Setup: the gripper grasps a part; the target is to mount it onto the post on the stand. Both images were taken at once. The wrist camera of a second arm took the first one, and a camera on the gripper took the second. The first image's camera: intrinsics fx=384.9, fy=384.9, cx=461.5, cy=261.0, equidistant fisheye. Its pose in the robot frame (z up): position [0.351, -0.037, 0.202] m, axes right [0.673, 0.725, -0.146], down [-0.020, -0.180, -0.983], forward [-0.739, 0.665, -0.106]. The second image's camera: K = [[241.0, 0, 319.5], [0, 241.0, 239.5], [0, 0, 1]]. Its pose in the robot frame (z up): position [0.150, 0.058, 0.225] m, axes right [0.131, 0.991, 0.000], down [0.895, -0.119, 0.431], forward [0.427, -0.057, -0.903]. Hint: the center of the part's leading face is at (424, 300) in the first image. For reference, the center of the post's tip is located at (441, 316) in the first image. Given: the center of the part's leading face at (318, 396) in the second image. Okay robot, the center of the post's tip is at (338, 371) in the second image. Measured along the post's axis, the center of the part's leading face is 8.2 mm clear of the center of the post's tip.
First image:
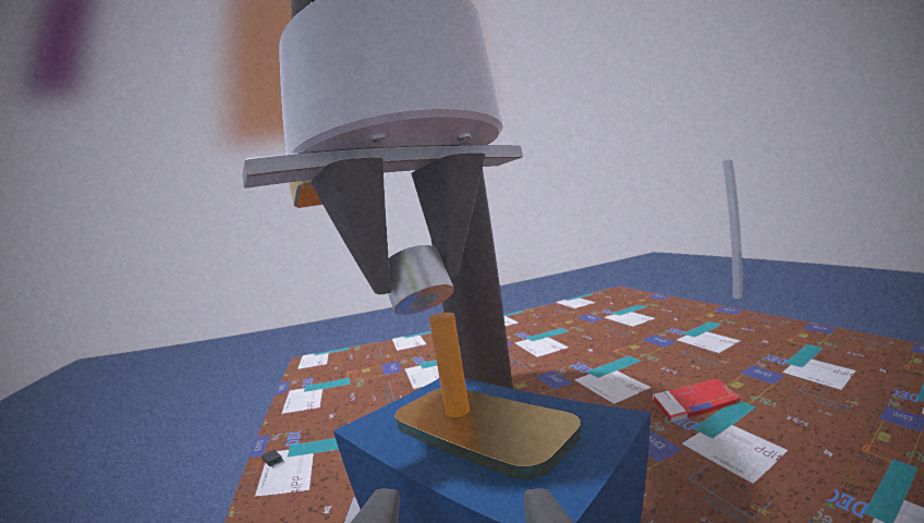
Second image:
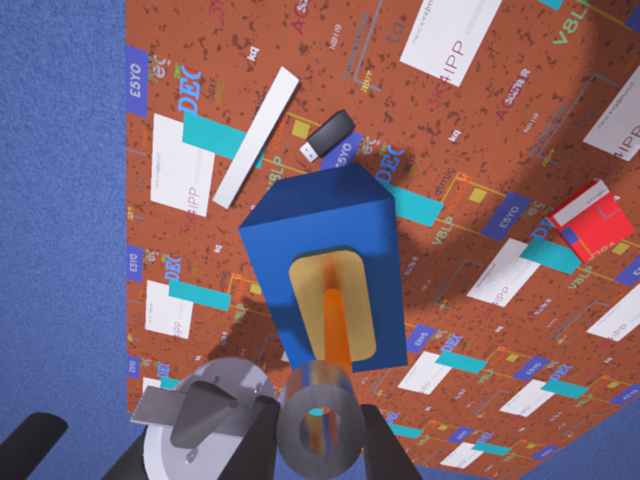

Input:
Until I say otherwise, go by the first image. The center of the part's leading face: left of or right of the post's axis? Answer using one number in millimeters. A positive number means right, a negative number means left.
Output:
-6
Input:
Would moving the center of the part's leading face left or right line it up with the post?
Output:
Right
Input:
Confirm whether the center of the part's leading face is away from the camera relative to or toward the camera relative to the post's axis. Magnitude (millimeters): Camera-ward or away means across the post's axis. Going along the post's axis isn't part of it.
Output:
Toward, 5 mm
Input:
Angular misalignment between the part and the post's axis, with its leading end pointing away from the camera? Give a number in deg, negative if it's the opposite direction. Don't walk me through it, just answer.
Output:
-29.4
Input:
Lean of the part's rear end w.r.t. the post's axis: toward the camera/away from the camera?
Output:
Away
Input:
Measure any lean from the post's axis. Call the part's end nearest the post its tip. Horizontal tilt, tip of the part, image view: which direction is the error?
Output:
Right
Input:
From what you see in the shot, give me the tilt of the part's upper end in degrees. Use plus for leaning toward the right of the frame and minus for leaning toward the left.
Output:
-11.9°
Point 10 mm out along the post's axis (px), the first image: (437, 291)
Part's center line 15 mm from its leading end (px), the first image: (411, 267)
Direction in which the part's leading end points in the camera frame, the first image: [0.38, 0.85, -0.37]
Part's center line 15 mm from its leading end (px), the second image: (321, 425)
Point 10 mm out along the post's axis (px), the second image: (340, 398)
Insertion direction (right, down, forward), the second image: [0.00, -0.43, 0.90]
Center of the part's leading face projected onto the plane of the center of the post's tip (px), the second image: (318, 374)
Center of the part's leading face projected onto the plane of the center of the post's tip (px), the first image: (428, 321)
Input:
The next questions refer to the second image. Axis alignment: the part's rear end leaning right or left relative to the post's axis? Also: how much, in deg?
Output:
Right, 4.2°
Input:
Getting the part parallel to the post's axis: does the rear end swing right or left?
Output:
Left
